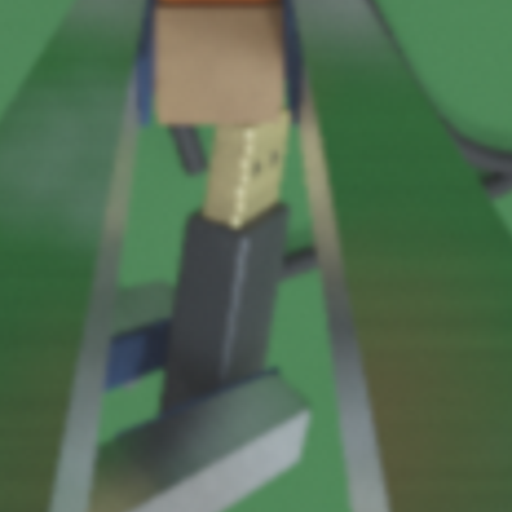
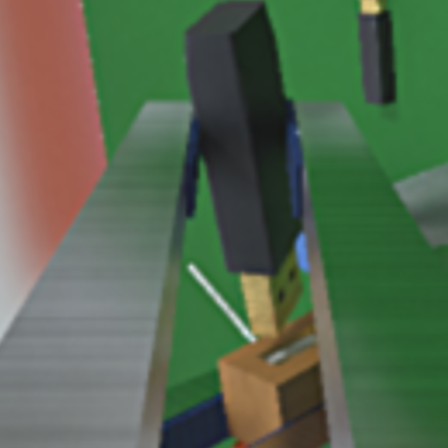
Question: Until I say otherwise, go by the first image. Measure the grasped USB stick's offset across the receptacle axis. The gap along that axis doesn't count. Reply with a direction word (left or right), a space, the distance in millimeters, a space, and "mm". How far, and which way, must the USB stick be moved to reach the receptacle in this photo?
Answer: left 4.2 mm
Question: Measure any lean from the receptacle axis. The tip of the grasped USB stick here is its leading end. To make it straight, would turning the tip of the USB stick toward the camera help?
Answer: Yes
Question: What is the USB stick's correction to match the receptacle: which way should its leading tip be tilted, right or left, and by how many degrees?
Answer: Left, 8 degrees
